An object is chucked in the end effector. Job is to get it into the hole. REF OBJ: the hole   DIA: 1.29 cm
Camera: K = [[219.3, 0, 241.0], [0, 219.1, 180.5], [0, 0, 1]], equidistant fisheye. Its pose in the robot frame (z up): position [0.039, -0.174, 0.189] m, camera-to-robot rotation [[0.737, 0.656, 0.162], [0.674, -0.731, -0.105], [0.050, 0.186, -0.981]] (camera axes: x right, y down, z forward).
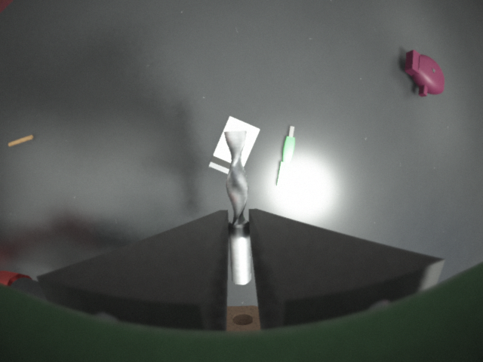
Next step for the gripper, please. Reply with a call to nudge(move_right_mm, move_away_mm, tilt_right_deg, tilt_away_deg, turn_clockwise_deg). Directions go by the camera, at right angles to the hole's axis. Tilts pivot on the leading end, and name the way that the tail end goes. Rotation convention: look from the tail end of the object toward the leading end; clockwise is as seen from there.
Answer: nudge(0.0, -0.4, 0, 10, 0)
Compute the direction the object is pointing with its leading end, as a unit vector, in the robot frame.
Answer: [0.70, -0.71, 0.01]
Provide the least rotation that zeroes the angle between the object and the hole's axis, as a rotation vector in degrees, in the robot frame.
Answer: [-7, -7, 0]
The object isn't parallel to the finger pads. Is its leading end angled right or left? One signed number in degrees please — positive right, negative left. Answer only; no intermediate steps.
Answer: 0
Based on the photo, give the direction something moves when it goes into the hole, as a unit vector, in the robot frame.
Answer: [0.68, -0.71, 0.19]
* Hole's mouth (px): (242, 318)
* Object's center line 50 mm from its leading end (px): (237, 198)
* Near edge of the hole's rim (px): (243, 324)
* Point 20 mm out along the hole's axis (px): (241, 292)
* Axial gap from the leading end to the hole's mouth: 28.2 mm
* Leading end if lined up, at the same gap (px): (241, 280)
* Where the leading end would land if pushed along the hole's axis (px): (242, 318)
